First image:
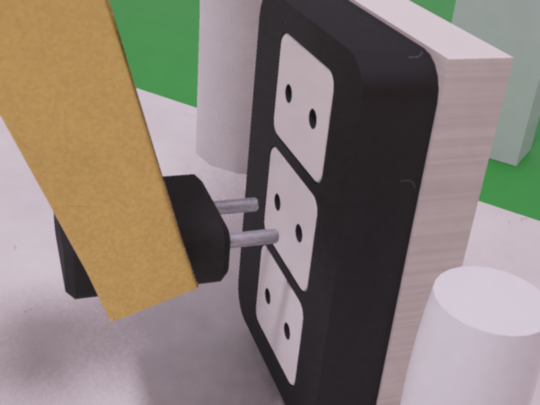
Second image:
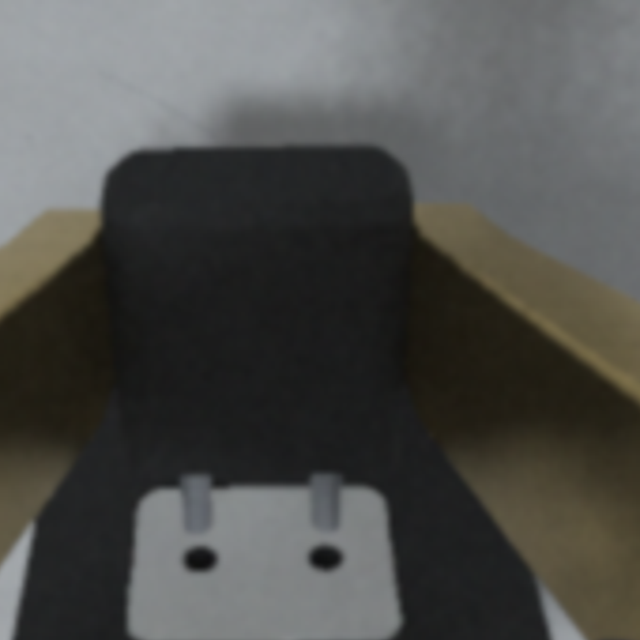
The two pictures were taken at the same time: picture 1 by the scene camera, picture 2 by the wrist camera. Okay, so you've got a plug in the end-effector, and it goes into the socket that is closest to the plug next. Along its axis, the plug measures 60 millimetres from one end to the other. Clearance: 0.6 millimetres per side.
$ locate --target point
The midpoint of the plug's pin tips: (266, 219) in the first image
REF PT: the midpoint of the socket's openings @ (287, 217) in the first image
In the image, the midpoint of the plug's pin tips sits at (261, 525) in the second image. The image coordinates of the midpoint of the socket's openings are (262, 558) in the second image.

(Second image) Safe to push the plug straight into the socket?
Yes. It's lined up and straight, so guide it straight in.
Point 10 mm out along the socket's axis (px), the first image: (256, 220)
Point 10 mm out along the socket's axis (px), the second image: (262, 509)
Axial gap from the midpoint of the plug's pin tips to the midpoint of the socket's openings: 6.7 mm
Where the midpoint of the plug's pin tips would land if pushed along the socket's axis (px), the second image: (262, 558)
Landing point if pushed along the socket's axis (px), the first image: (287, 217)

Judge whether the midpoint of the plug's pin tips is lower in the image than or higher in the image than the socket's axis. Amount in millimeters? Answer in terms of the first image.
Lower, 0.1 mm
